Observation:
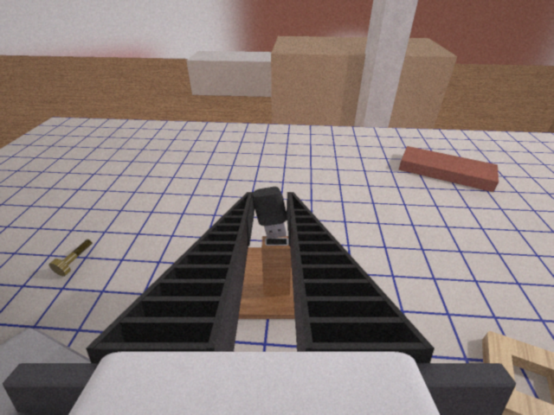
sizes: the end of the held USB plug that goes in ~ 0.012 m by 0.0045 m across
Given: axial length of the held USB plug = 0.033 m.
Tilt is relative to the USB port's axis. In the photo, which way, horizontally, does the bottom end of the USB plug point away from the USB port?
Right

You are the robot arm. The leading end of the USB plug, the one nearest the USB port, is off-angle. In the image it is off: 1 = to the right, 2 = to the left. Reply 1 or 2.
1

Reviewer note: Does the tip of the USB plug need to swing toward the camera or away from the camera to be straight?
The tip needs to swing 3° away from the camera.

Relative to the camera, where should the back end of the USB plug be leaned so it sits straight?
Toward the camera

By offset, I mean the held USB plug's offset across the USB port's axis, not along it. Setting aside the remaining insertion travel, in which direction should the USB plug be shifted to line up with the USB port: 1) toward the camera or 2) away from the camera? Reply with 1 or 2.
1

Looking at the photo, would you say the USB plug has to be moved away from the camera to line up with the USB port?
No
